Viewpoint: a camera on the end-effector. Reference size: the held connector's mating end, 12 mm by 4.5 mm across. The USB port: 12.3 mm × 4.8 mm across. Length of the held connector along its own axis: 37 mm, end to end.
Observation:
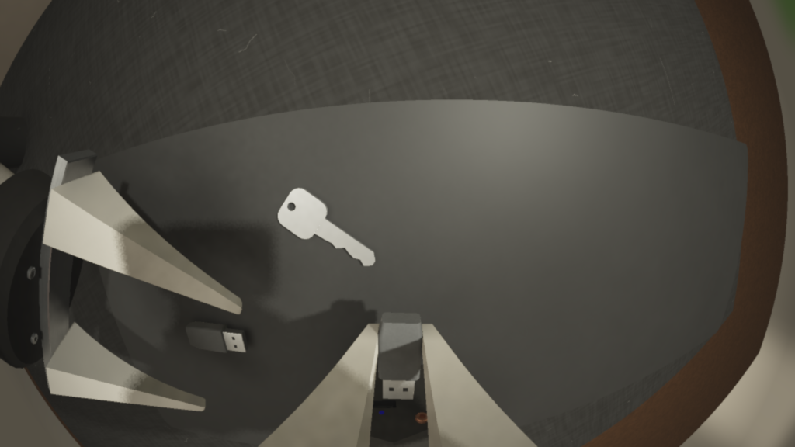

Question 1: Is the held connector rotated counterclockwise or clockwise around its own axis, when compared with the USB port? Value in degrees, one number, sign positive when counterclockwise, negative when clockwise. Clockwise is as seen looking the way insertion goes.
-4
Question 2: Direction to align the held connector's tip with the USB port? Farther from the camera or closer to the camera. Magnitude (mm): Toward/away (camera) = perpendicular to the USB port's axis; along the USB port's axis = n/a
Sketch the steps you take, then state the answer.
Tip at [398, 395], USB port at [381, 404]
Gap along the axis ≈ 10.1 mm
Pushed straight in, it lands at [397, 411]
Its miss has a component of 7.7 px closer to the camera
Scale that way ≈ 1.62 px/mm
Offset = 7.7 / 1.62 = 4.8 mm
So: 4.8 mm farther
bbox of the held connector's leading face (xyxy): [382, 391, 413, 399]
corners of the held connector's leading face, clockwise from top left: [383, 391], [413, 391], [413, 399], [382, 398]
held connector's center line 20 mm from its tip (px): [399, 358]
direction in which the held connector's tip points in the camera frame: [-0.03, 0.98, 0.22]
